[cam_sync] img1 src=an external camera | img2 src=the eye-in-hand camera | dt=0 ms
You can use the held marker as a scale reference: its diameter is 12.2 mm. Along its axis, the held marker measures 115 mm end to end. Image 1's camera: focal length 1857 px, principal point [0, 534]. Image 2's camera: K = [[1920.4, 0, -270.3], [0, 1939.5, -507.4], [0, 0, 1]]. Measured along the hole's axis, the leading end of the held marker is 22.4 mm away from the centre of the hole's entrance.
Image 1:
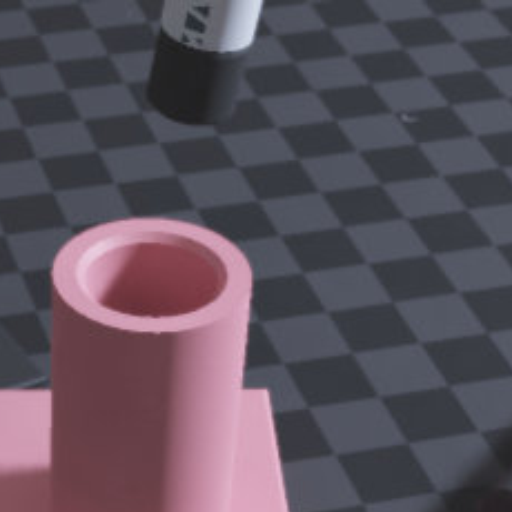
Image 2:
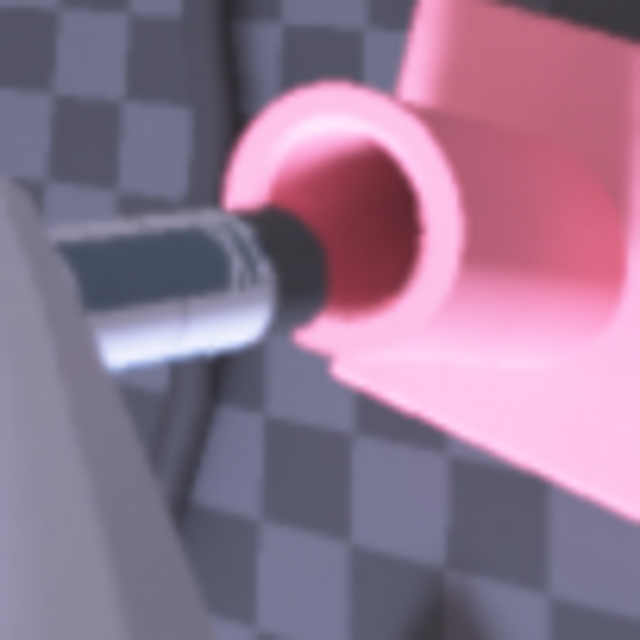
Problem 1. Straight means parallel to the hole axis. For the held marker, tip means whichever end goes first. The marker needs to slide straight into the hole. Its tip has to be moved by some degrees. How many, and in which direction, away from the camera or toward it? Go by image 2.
2 degrees, away from the camera.
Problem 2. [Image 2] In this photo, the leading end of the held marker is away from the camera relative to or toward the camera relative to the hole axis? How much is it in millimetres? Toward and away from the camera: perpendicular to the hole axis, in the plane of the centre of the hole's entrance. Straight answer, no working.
Toward, 6 mm
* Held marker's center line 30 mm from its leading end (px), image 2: [103, 295]
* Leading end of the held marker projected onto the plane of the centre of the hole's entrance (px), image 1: [179, 246]
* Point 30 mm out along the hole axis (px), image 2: [195, 193]
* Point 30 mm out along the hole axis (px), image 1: [162, 80]
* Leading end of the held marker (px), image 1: [189, 106]
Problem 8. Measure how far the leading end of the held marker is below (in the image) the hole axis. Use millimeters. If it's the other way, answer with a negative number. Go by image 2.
6
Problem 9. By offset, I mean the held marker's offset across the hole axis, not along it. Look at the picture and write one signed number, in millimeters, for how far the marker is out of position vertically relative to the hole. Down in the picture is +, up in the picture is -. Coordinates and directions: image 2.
+6 mm
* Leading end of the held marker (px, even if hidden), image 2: [281, 268]
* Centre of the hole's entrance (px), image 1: [151, 273]
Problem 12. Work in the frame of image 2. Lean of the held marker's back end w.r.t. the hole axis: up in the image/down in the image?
Down
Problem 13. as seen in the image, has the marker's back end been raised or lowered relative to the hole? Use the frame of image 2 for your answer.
it's been lowered.
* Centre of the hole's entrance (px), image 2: [338, 217]
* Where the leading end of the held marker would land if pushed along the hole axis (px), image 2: [384, 280]
